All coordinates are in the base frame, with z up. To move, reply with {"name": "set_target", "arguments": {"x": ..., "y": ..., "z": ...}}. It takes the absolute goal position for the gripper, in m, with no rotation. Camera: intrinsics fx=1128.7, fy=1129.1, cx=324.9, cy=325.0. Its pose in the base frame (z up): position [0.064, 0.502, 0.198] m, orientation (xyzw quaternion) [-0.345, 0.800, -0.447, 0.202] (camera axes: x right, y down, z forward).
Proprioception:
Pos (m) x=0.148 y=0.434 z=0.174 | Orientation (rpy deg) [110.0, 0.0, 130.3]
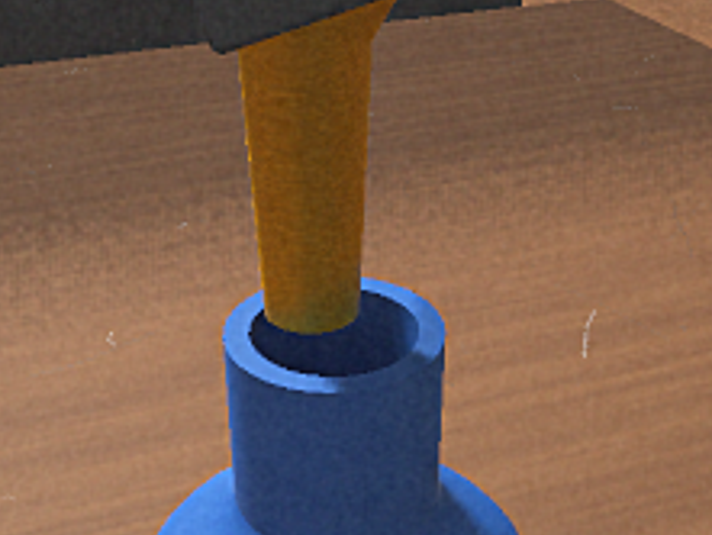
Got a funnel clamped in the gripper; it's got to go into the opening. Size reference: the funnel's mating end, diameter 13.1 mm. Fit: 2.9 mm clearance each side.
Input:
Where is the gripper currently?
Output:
x=0.148 y=0.434 z=0.174

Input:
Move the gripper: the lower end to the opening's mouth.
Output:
{"name": "set_target", "arguments": {"x": 0.146, "y": 0.432, "z": 0.171}}
